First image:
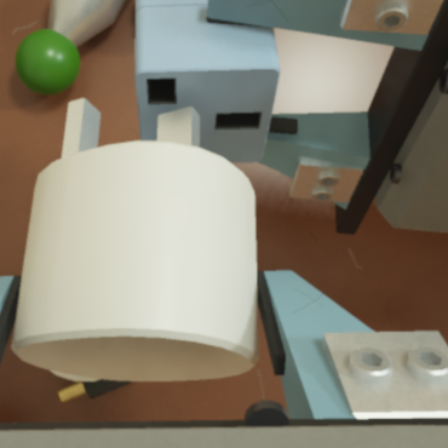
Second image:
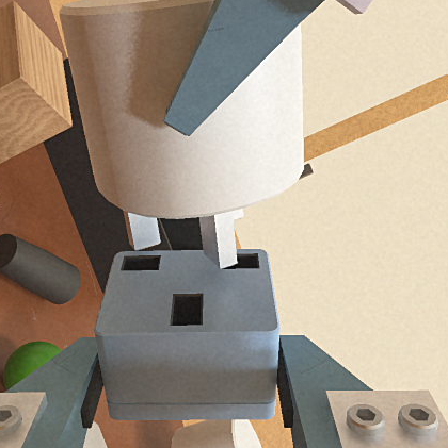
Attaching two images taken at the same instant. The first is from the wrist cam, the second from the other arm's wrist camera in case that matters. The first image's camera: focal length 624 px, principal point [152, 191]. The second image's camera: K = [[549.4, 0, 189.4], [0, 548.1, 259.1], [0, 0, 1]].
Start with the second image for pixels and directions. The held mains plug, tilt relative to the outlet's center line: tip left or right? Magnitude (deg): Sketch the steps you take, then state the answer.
Tip at [205, 246]
50 mm back along its center line: [176, 5]
If it were straight, that would be at [197, 5]
The difference has a component of 20.9 px left
At about 5.59 px/mm, that's 20.9 / 5.59 = 3.7 mm
Its back end leans asin(3.7 / 50) = 4° that way, so its tip points right
=> Right, 4°
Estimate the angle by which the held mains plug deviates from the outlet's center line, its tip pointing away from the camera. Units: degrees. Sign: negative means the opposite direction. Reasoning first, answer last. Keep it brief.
Tip at [205, 246]
50 mm back along its center line: [176, 5]
If it were straight, that would be at [197, 5]
The difference has a component of 2.5 px away from the camera
At about 0.81 px/mm, that's 2.5 / 0.81 = 3.1 mm
Its back end leans asin(3.1 / 50) = 4° that way, so its tip points toward the camera
=> -4
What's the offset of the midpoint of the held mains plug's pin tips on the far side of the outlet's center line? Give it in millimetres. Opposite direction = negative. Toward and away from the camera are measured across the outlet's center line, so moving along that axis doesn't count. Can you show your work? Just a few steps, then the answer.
The second image: tip at [205, 246], outlet at [188, 286]
The first image: tip at [148, 121], outlet at [204, 122]
Let g be the gap along the axis, d the offset away from the second image's camera, and s the offset to the right in the second image
s ≈ 4.0 mm
In the second image it looks 8.7 mm out along the axis: 0.82 g + 0.58 d - 0.01 s = 8.7
In the first image it looks -12.3 mm across the axis (right is positive): -1.0 d + 0.03 s = -12.3
Solving: g = 1.9 mm, d = 12.4 mm
=> 12.4
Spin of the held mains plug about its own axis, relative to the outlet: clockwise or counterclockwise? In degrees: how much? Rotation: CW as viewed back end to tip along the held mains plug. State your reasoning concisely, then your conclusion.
Across its tip, its midline runs from [146, 265] to [259, 229]
Matched to the outlet, that would run from [143, 252] to [268, 241]
So it's rolled about 26° counterclockwise
=> Counterclockwise, 26°
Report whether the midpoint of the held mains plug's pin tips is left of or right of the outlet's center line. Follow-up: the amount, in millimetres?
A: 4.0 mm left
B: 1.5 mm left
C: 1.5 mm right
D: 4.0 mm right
D
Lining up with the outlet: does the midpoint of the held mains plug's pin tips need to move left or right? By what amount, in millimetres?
Left, 4.0 mm
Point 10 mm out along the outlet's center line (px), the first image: [207, 158]
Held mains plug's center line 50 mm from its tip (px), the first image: [135, 349]
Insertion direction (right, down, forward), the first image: [-0.01, -0.86, 0.51]
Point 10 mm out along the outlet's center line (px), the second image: [186, 245]
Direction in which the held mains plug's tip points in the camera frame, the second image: [0.12, 0.87, 0.48]
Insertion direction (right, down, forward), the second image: [0.04, 0.84, 0.54]
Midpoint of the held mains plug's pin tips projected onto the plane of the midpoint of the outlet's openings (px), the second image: [205, 254]
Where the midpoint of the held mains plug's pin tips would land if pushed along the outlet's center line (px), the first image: [148, 114]
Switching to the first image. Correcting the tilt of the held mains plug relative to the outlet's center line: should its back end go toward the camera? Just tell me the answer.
Yes
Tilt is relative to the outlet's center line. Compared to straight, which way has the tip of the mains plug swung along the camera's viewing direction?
Toward the camera
